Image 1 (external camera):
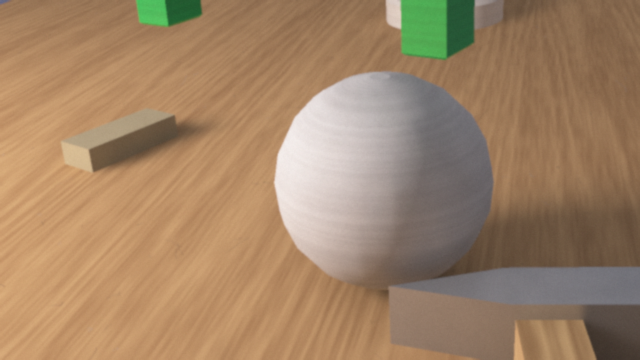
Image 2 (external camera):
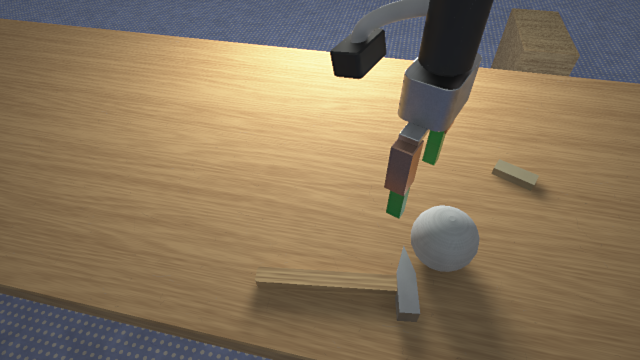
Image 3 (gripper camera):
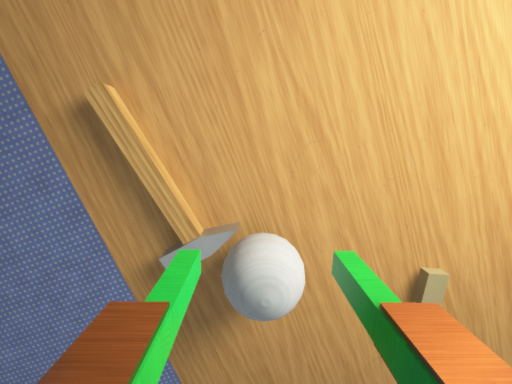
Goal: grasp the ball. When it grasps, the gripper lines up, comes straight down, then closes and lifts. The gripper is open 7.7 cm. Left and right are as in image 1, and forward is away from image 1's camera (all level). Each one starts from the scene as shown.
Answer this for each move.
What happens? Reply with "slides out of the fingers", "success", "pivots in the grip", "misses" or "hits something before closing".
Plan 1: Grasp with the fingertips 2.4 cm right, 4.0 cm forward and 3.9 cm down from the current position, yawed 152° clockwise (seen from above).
slides out of the fingers
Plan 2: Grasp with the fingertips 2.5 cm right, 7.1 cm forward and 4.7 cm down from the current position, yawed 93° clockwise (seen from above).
hits something before closing
